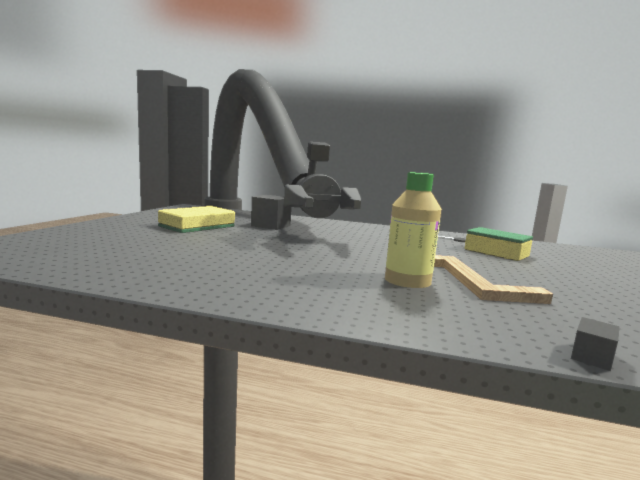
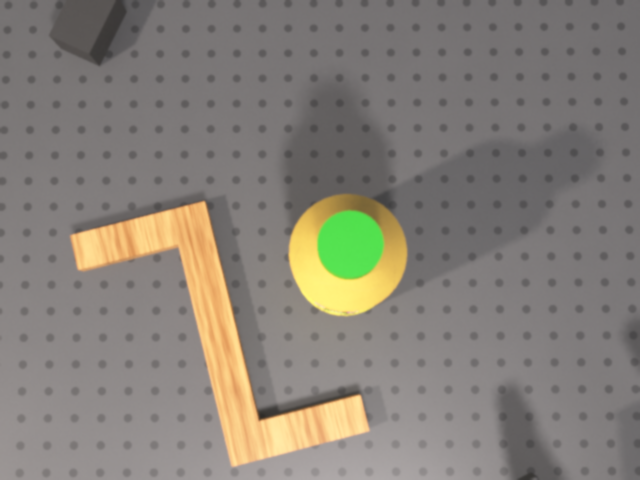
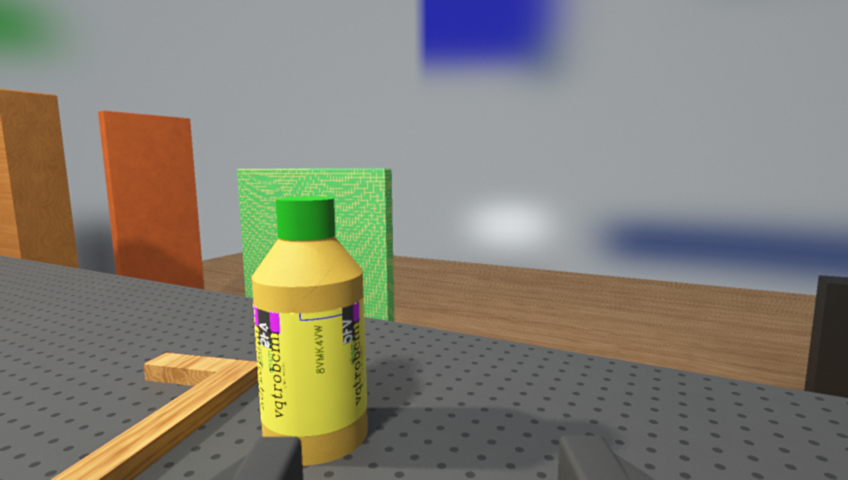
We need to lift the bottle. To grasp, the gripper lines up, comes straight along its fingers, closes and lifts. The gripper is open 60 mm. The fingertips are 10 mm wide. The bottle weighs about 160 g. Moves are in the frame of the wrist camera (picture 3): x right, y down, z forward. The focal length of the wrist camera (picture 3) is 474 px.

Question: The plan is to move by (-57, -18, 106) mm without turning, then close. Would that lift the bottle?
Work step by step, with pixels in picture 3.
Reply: Open fingertips: (238, 315) and (368, 314)
Their height above the table: 73 mm
Way in: clear.
The fingers overlap it by 4 mm from their tips.
They meet a corner or a slope.
That's too steep for friction to hold.
Answer: No.
